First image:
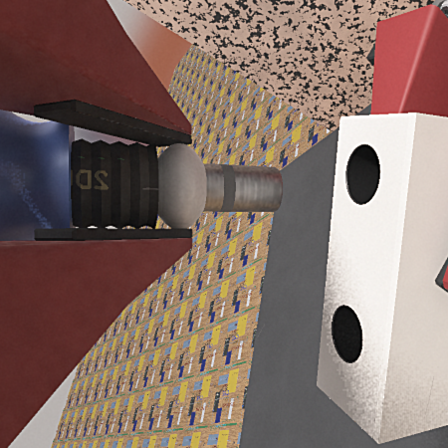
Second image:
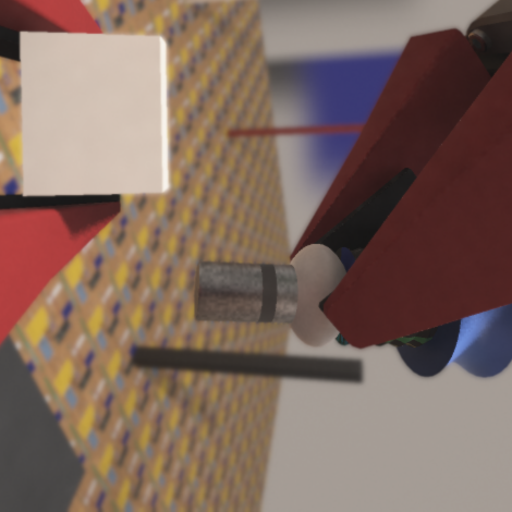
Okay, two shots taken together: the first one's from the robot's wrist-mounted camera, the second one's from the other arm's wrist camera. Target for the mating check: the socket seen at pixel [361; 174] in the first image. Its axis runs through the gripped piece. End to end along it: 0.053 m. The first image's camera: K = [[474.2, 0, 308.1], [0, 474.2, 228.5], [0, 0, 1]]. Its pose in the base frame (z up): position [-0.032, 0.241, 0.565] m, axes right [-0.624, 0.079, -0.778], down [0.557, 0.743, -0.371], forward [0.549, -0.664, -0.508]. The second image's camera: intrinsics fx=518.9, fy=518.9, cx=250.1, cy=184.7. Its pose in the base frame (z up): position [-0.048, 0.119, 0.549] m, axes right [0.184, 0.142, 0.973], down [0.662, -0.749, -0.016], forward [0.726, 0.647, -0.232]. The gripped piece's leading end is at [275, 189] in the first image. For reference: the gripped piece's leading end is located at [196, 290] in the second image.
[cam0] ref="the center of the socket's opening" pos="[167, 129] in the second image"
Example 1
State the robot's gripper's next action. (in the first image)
Swing the gripped piece's tail end 5° to the near side, pivoting on its tip. Shift the gripped piece 3.9 mm toward the top of the picture and 27.5 mm to the near side. Then push it straight in.
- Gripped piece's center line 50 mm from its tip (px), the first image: [21, 182]
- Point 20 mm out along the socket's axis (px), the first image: [260, 168]
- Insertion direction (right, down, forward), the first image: [0.88, -0.01, 0.48]
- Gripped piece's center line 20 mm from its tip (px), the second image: [307, 294]
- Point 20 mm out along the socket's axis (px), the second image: [289, 129]
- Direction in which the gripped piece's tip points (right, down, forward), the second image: [-0.98, -0.07, -0.18]
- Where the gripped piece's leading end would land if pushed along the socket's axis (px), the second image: [170, 291]
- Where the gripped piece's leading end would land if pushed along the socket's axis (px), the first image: [292, 190]
